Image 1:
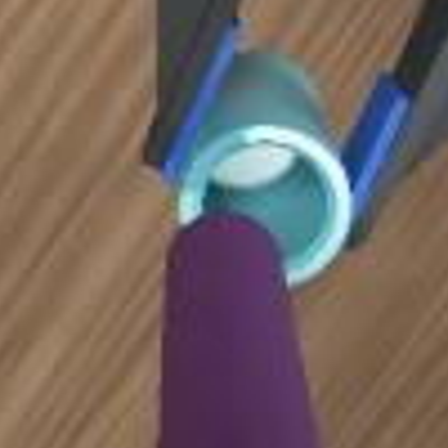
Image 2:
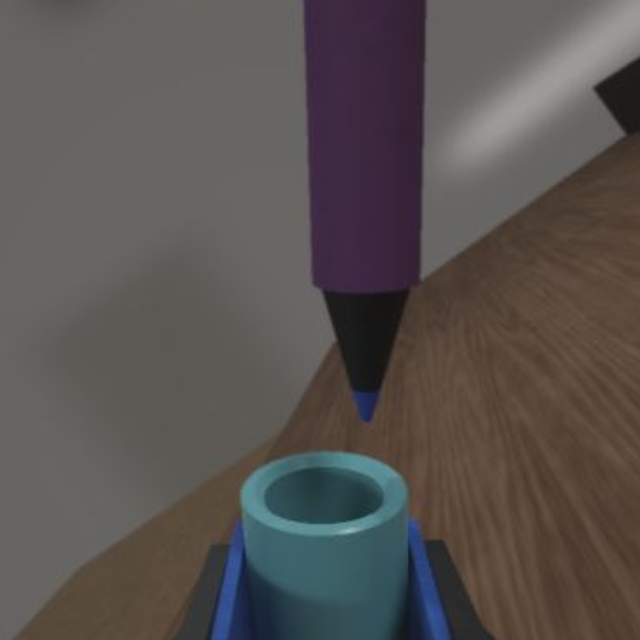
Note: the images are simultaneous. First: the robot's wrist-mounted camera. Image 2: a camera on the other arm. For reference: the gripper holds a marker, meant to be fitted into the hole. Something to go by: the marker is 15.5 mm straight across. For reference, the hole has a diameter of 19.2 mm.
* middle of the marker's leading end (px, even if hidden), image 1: (220, 219)
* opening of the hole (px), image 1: (265, 209)
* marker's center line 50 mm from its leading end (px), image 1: (230, 345)
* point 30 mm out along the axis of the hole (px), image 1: (276, 280)
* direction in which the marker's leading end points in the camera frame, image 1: [0.05, -0.20, 0.98]
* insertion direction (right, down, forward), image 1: [0.04, -0.24, 0.97]
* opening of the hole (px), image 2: (323, 486)
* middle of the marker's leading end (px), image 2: (366, 420)
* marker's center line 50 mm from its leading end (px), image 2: (364, 72)
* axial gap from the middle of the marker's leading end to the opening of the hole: 10.6 mm
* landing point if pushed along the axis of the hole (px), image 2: (368, 482)
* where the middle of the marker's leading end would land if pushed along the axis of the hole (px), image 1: (218, 197)

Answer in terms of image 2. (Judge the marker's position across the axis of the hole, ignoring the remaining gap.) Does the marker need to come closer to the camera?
Yes.

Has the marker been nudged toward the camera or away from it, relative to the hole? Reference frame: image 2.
Away from it

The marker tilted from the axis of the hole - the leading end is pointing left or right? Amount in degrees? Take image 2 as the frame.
left, 1°

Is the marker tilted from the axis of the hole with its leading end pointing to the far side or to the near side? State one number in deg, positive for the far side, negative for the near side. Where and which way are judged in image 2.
2
